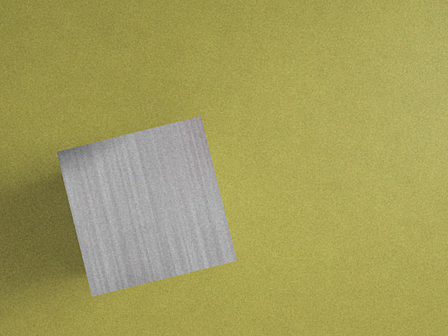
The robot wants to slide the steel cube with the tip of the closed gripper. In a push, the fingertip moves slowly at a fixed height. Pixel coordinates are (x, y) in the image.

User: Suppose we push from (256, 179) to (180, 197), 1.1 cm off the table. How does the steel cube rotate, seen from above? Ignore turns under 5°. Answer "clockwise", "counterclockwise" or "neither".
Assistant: neither
